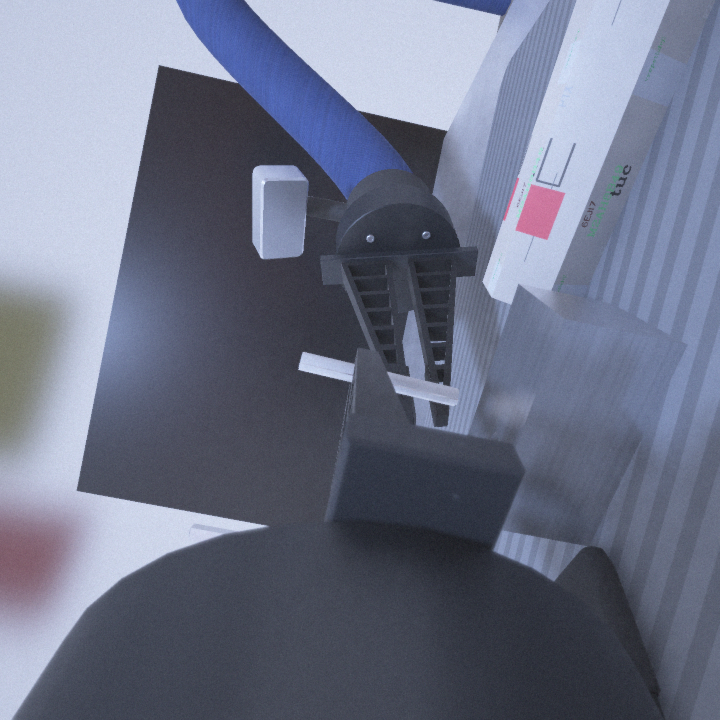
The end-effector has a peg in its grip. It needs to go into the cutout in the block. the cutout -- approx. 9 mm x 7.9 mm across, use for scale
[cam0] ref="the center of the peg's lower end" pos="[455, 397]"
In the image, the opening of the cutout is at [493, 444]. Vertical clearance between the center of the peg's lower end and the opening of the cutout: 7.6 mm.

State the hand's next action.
Move the peg 14 mm down in the image and 29 mm closer to the camera. Then guide it straight in.
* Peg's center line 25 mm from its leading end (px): [393, 382]
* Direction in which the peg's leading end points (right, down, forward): [0.97, 0.23, 0.06]
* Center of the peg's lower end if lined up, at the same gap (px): [471, 440]
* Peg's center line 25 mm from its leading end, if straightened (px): [392, 384]
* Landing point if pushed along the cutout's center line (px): [474, 401]
